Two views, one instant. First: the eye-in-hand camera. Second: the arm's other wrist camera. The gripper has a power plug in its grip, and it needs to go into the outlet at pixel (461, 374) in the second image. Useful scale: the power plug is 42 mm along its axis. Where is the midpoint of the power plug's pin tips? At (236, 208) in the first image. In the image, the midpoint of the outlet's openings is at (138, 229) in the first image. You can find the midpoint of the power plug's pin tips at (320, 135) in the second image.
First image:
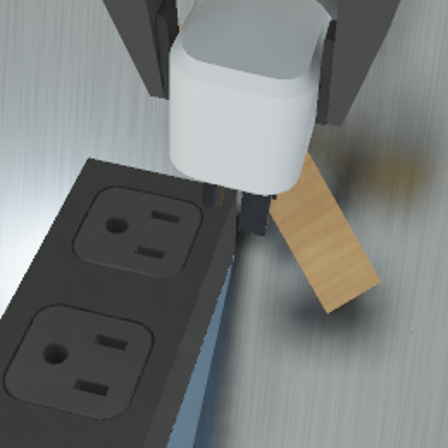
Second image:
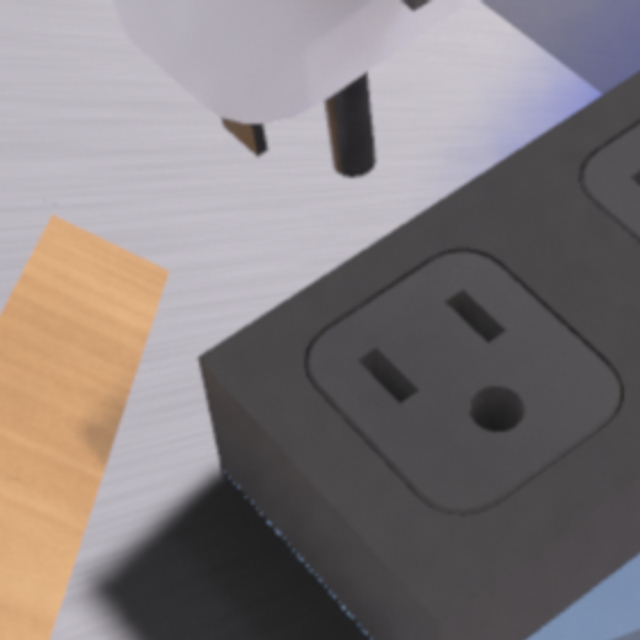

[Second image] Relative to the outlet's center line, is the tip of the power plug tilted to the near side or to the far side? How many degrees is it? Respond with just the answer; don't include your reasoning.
0 deg
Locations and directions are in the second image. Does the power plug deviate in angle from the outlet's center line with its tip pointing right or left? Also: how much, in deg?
Right, 4 deg
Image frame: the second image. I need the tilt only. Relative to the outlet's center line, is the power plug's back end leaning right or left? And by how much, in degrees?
Left, 4 deg
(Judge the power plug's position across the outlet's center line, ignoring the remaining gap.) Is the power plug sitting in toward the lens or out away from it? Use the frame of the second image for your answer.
out
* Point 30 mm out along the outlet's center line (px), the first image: (125, 130)
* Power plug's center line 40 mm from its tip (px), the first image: (255, 40)
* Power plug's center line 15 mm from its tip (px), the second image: (304, 25)
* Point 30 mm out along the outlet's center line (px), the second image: (476, 188)
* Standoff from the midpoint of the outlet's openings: 15.5 mm
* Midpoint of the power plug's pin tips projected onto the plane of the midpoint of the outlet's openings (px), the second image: (326, 229)
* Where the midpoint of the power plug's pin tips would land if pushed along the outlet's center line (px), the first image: (234, 254)
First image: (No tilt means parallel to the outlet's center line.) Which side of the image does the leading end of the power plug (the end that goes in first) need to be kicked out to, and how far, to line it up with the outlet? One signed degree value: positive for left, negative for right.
-3°
